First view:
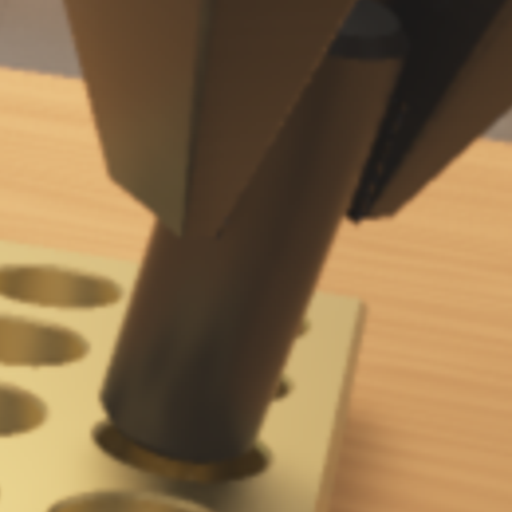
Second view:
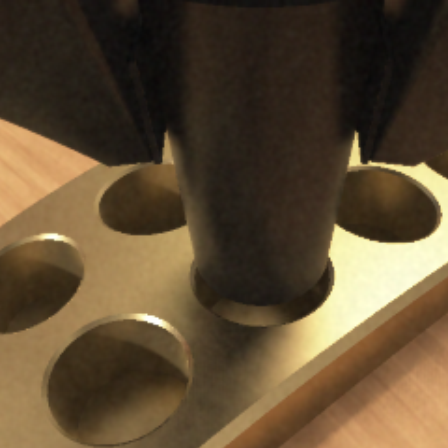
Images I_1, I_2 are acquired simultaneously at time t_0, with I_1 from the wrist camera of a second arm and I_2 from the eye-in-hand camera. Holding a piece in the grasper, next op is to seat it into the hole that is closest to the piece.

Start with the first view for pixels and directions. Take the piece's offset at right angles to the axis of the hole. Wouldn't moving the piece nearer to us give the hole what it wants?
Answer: Yes
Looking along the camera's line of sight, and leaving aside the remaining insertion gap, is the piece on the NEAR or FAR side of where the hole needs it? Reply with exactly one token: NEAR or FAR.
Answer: FAR
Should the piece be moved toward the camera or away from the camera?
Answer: toward the camera
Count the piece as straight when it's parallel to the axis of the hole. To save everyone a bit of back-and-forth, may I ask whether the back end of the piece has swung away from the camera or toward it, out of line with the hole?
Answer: Toward
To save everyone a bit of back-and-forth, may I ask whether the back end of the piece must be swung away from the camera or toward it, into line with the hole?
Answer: Away
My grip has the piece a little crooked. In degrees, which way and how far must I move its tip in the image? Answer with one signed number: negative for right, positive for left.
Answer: -8°
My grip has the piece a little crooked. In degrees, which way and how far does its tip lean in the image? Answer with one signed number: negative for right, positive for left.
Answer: 8°
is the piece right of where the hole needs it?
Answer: no
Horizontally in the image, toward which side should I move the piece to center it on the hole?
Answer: The right.
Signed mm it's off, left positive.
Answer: 1 mm
